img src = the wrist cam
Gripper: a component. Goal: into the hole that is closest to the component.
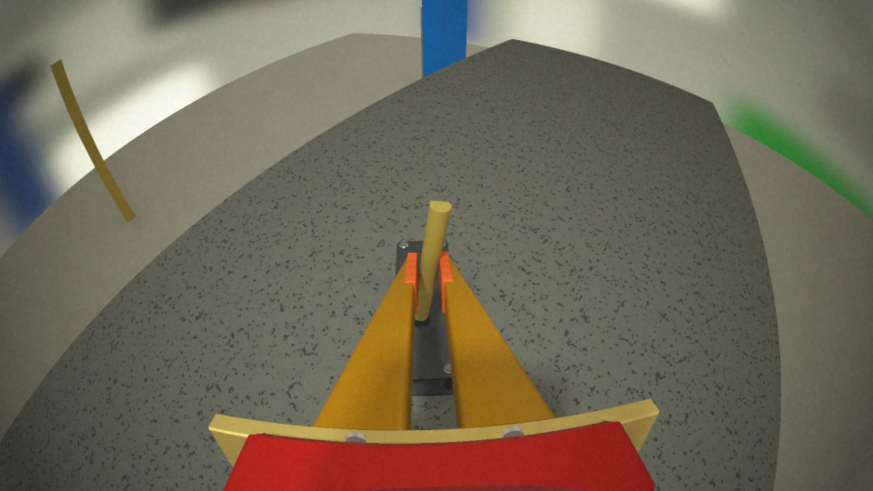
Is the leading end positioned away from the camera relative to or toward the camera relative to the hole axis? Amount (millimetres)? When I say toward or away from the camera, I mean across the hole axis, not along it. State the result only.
3.6 mm toward
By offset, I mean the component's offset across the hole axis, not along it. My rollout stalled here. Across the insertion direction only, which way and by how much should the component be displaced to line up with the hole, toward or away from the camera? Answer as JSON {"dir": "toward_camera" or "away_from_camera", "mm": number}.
{"dir": "away_from_camera", "mm": 3.6}
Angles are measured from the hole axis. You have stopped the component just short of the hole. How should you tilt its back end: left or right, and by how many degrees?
Left, 8.4°
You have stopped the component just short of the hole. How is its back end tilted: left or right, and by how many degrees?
Right, 8.4°
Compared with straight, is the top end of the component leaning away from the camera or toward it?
Away
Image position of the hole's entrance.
(421, 320)
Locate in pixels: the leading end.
(420, 314)
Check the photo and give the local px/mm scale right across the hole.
1.5
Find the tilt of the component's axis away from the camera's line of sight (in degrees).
35.3
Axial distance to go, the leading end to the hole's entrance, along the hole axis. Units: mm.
13.5 mm
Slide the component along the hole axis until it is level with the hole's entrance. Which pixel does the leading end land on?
(421, 325)
